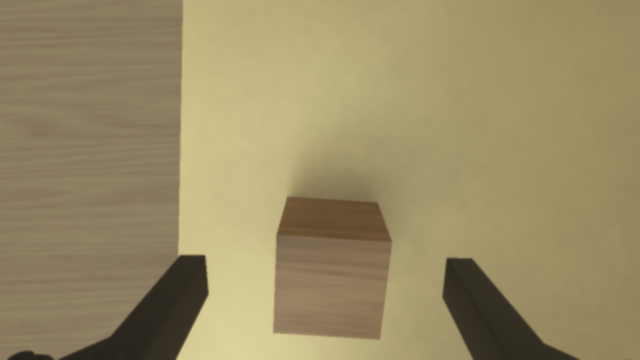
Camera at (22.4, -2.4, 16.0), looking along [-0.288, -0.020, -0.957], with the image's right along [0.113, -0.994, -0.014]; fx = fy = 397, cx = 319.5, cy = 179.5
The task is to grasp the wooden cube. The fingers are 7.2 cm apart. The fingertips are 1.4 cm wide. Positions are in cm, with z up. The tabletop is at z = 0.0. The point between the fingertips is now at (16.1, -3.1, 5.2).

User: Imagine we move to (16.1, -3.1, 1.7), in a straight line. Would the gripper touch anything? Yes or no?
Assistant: No

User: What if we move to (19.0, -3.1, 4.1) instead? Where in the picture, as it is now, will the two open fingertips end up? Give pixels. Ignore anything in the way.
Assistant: (221, 173) and (452, 175)

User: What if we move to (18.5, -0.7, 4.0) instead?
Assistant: (145, 181) and (373, 183)
